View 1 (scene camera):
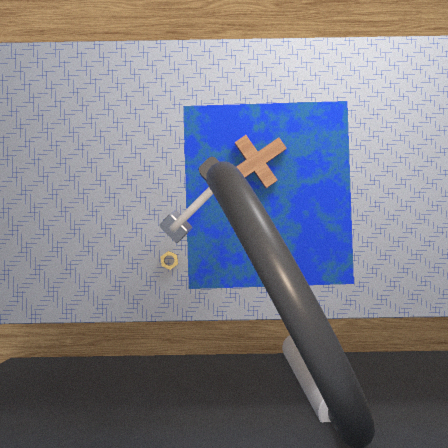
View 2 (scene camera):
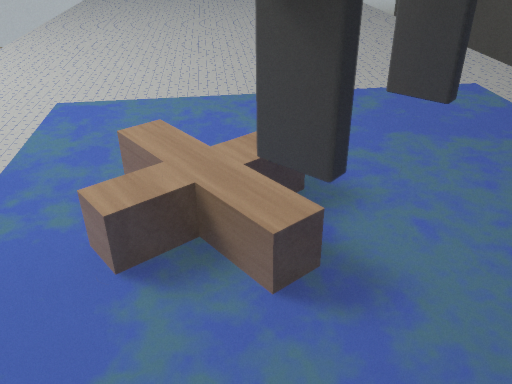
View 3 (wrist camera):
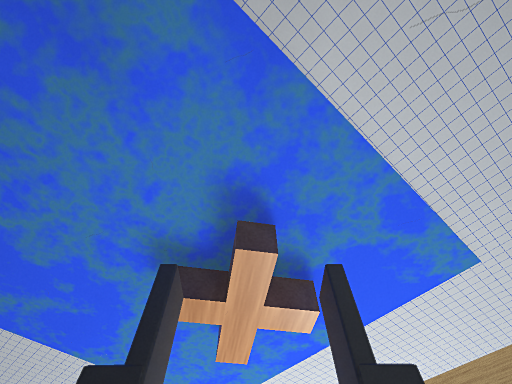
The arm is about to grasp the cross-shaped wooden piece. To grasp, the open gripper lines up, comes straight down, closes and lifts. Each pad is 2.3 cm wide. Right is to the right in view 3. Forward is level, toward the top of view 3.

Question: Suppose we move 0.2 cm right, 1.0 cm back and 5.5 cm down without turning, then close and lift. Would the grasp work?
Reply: No
